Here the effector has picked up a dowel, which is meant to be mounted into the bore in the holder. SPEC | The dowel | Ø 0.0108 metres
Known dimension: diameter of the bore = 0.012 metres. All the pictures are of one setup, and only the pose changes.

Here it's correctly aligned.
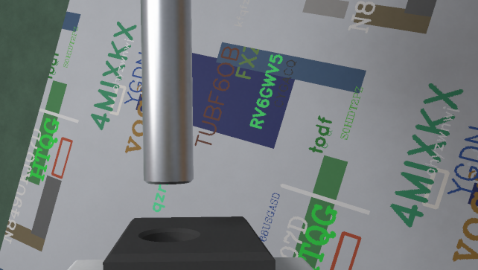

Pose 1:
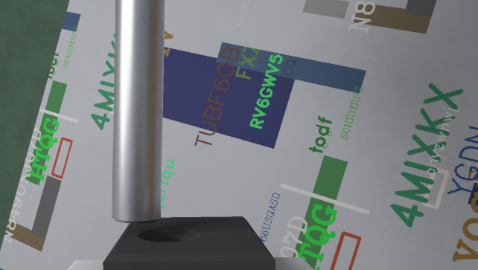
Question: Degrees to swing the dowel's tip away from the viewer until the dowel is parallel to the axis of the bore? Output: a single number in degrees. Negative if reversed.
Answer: +1

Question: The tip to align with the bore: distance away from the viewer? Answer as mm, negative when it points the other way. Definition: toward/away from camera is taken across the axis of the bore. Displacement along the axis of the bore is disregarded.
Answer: -2.6
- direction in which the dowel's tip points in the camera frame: [-0.02, 1.00, 0.02]

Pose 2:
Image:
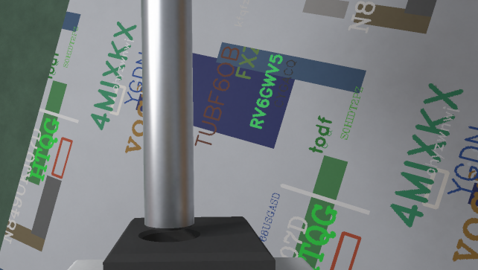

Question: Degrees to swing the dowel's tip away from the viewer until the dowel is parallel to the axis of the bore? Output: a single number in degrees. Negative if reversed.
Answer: 0

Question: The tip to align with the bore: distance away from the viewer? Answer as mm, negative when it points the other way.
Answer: +0.3
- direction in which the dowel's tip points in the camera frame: [0.01, 1.00, 0.04]

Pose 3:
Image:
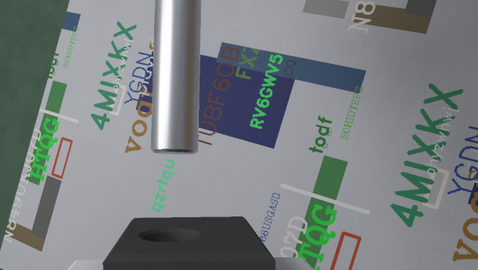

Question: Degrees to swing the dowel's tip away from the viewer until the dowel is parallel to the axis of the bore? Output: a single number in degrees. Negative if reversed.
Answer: +5

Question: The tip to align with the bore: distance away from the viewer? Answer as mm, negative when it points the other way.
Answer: -5.2
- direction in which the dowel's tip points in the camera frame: [-0.02, 1.00, -0.05]

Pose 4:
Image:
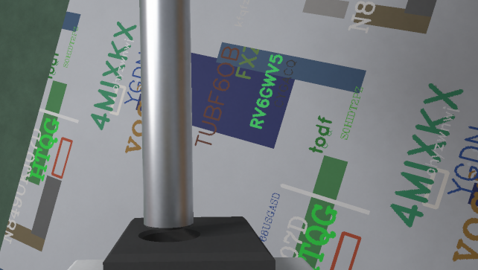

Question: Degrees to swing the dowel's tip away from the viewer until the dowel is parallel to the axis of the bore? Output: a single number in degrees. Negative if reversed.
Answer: 0

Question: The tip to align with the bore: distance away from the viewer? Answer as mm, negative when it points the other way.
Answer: +0.2
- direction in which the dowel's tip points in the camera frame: [0.02, 1.00, 0.04]

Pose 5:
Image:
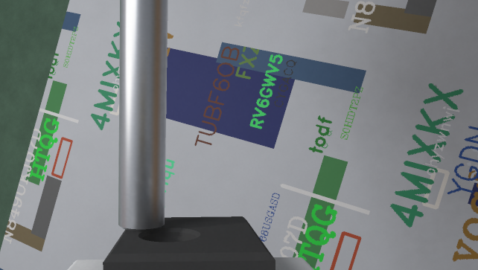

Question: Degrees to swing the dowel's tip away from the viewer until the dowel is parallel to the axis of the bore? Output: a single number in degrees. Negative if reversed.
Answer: -2

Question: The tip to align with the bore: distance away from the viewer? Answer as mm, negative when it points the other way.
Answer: -8.0
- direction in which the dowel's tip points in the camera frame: [-0.02, 1.00, 0.08]

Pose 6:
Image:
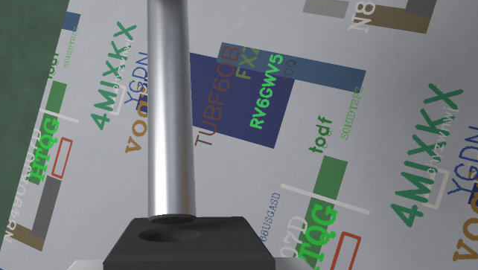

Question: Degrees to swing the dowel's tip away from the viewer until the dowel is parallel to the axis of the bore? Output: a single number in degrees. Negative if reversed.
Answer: +21

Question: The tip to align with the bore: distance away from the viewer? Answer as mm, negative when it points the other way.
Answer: -2.3
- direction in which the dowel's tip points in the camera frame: [0.03, 0.95, -0.32]

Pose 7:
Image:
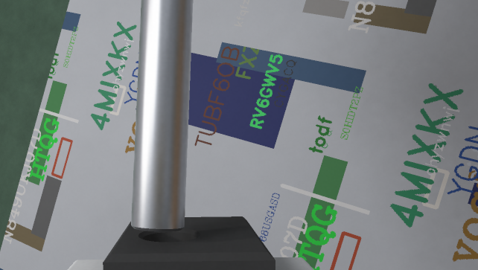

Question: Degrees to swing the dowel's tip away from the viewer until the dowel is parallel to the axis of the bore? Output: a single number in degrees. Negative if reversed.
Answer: +5

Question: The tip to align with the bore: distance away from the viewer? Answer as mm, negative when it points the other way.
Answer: +6.1
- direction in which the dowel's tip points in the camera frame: [-0.04, 1.00, -0.06]
